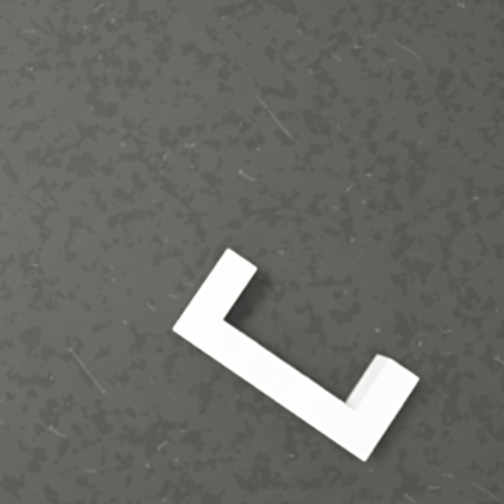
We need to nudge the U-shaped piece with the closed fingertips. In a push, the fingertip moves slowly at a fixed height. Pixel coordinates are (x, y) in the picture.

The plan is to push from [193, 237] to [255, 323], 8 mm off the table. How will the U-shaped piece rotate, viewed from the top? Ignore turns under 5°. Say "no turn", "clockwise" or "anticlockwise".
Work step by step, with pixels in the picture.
In the picture, it goes mostly down.
The center of mass is at [285, 363].
The push's line passes through the center of mass.
Pushing down, through the center of mass, slides it with almost no turn.
Answer: no turn
